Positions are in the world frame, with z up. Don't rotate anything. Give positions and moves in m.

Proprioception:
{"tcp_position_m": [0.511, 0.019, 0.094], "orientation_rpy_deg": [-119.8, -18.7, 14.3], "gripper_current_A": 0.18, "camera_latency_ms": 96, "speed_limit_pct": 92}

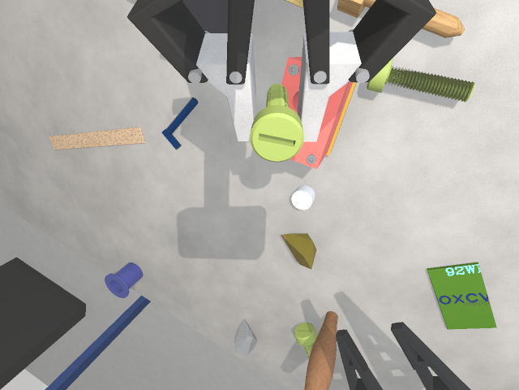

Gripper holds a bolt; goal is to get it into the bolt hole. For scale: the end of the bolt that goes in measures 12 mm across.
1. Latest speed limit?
92%
